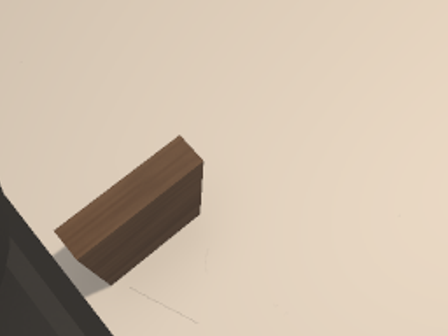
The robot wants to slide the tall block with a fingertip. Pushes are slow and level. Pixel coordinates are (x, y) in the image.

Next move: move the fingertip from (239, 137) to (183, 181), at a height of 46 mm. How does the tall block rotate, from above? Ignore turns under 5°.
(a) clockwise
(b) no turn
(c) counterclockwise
b
